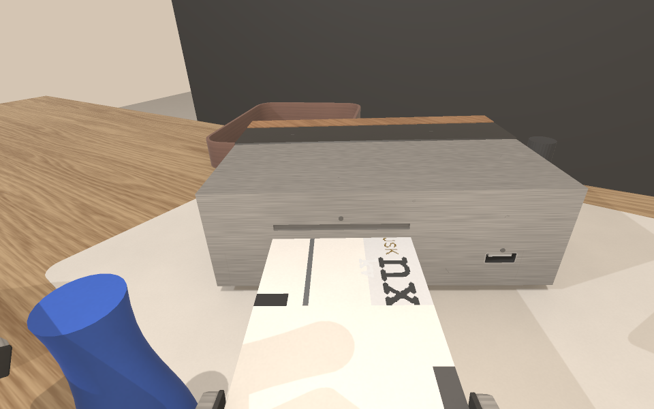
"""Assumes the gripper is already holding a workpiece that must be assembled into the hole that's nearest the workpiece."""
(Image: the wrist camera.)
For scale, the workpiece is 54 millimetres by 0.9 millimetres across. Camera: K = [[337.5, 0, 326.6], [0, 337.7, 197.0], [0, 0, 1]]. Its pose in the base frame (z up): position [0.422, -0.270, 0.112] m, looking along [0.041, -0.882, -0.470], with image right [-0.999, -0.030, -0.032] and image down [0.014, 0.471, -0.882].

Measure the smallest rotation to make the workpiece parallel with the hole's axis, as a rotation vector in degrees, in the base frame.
[0, 0, 0]
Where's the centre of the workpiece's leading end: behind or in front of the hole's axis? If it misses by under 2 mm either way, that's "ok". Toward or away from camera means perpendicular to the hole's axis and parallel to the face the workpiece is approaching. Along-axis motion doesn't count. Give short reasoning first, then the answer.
Tip at (341, 238), hole at (341, 227)
Gap along the axis ≈ 7.2 mm
Pushed straight in, it lands at (341, 228)
Its miss has a component of 1.5 px away from the viewer
Scale that way ≈ 2.05 px/mm
Offset = 1.5 / 2.05 = 0.7 mm
=> ok
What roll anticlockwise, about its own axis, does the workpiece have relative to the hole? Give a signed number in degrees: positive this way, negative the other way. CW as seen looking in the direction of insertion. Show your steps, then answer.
Across its tip, its midline runs from (276, 239) to (407, 237)
Matched to the hole, that would run from (276, 239) to (407, 237)
So it's rolled about 0°
=> 0
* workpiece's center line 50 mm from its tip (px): (343, 349)
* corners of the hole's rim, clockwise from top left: (273, 224), (410, 223), (409, 229), (273, 230)
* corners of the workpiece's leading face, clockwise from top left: (276, 238), (407, 236), (406, 238), (276, 240)
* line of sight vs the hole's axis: 33°
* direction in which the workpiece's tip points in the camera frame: [0.02, -0.47, 0.88]
